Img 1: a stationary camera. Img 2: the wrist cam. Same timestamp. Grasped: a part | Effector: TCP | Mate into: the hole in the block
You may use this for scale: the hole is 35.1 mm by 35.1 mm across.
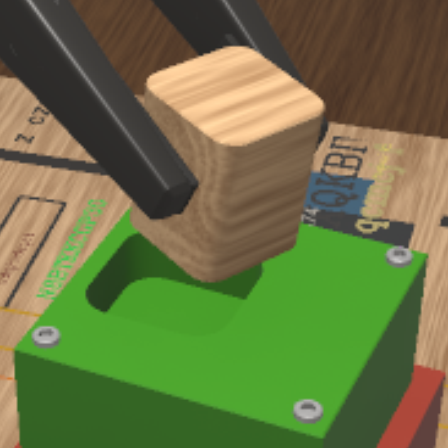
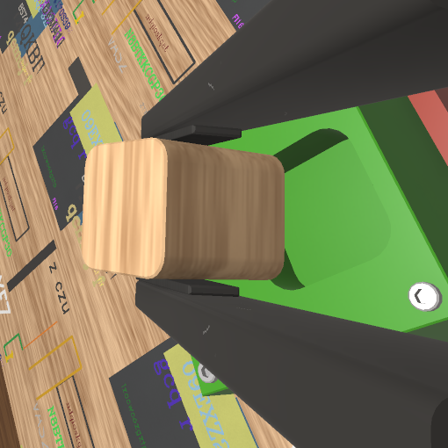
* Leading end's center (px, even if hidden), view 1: (212, 230)
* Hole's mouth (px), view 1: (174, 280)
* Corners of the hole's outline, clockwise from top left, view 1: (137, 224), (273, 258), (215, 343), (73, 304)
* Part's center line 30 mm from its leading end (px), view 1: (231, 118)
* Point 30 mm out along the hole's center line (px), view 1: (175, 171)
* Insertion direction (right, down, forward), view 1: [0.01, 0.75, 0.66]
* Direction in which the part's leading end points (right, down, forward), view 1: [-0.09, 0.71, 0.70]
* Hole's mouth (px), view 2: (306, 209)
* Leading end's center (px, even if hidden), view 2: (236, 215)
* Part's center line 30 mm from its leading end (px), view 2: (142, 208)
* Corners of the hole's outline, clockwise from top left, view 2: (230, 180), (338, 116), (403, 246), (275, 299)
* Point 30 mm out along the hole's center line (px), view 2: (233, 194)
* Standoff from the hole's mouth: 17.1 mm
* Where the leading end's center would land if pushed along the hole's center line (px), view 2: (276, 222)
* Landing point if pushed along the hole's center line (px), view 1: (211, 291)
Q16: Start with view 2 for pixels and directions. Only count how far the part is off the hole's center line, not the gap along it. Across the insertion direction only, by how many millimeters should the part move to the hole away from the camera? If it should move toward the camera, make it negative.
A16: -7.9 mm
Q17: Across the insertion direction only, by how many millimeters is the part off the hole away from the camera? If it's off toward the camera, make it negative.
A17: +7.9 mm
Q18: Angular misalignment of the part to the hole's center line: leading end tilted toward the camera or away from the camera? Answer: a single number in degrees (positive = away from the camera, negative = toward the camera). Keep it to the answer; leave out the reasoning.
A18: -6
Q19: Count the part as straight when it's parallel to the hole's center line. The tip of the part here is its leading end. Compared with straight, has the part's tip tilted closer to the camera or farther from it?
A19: Closer to the camera.
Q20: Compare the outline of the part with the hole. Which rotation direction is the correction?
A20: Counterclockwise
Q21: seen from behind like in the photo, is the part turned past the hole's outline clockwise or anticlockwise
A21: clockwise
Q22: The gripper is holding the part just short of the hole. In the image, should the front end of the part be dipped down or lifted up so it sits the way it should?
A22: down
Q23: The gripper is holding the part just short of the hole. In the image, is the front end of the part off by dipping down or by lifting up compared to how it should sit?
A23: up
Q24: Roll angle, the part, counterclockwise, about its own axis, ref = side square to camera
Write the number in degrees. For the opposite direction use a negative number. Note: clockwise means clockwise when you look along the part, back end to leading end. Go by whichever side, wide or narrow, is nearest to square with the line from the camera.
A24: 2
